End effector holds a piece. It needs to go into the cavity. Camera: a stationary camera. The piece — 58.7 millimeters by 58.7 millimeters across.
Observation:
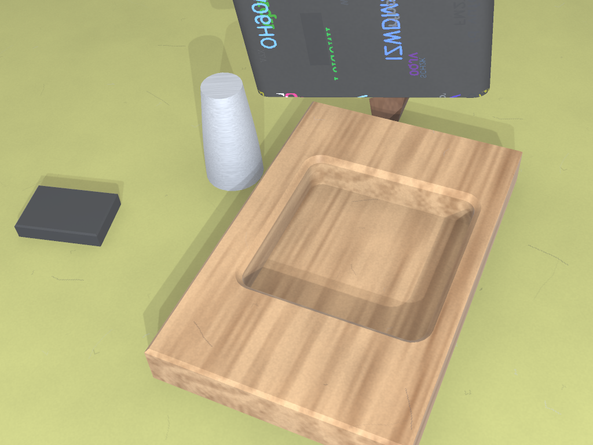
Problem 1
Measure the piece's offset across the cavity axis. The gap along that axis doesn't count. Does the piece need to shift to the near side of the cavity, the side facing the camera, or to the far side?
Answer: near
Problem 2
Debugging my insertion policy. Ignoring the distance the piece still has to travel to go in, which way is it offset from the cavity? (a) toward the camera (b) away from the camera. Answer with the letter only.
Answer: b
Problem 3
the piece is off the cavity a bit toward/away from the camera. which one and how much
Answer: away, 15 mm
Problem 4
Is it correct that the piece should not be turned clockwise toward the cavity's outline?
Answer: No
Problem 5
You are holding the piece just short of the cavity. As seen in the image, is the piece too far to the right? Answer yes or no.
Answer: Yes
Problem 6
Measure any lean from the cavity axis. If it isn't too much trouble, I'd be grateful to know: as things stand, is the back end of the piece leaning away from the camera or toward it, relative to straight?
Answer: Toward
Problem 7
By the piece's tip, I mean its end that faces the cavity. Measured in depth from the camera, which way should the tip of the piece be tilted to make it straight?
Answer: Toward the camera
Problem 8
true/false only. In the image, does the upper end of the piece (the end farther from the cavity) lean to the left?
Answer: true
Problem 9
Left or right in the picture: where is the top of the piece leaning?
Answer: Left
